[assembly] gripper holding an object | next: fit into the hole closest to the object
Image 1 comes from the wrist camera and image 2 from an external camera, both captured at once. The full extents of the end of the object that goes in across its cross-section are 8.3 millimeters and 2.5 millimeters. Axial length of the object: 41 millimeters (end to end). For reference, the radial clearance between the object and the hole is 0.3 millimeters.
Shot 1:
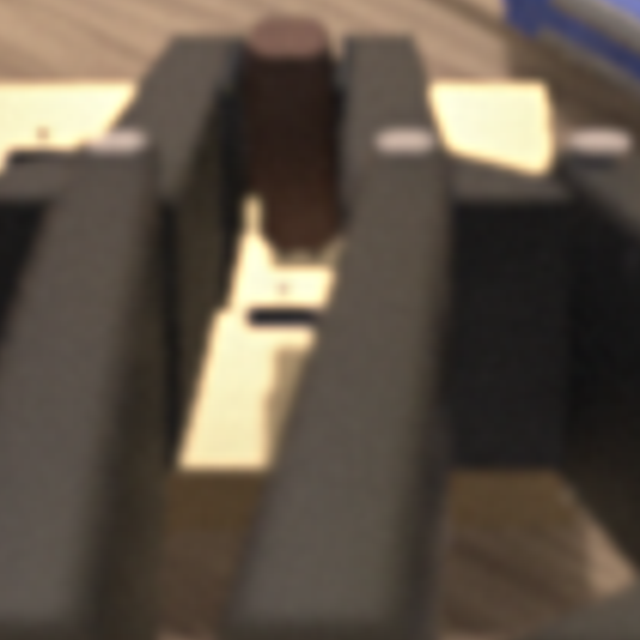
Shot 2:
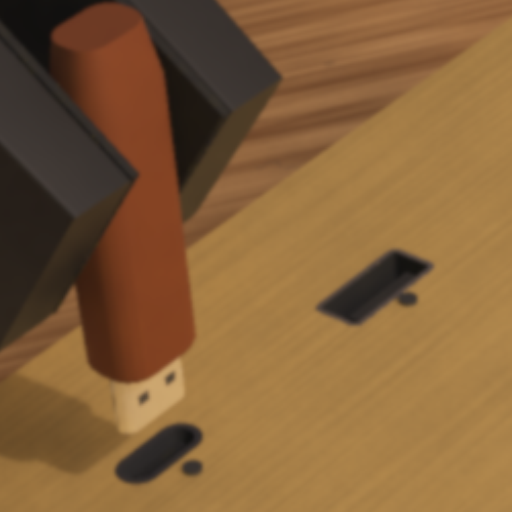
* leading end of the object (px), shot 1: (301, 264)
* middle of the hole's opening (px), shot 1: (282, 316)
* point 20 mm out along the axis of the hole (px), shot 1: (275, 219)
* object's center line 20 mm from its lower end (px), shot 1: (295, 161)
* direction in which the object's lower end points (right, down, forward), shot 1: [0.00, 0.65, 0.76]
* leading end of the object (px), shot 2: (151, 411)
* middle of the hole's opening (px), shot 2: (159, 453)
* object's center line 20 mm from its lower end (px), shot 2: (125, 233)
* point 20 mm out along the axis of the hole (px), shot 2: (135, 282)
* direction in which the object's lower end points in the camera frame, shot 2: [0.04, 0.74, 0.67]
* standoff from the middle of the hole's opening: 7.8 mm
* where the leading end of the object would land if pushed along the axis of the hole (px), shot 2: (160, 476)
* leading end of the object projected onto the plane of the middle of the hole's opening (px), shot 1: (303, 300)
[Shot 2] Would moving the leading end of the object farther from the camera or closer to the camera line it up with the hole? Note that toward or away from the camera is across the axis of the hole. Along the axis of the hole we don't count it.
farther
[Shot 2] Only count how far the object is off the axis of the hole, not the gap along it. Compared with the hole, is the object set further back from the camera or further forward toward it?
Further forward
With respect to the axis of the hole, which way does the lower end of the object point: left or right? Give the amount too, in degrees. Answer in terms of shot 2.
0 degrees
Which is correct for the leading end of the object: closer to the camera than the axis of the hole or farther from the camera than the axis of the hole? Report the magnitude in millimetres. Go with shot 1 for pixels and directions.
2.2 mm farther
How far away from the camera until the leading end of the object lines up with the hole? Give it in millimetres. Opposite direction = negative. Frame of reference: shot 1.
-2.2
